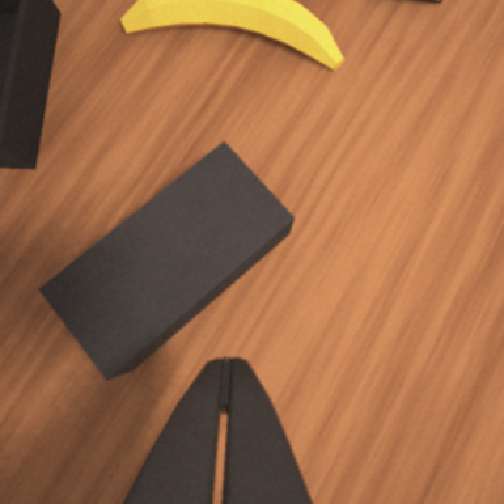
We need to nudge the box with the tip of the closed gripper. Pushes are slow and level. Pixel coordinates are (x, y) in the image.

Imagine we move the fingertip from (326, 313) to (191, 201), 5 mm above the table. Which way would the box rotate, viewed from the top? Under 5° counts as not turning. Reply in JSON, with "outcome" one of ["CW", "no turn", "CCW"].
{"outcome": "CCW"}
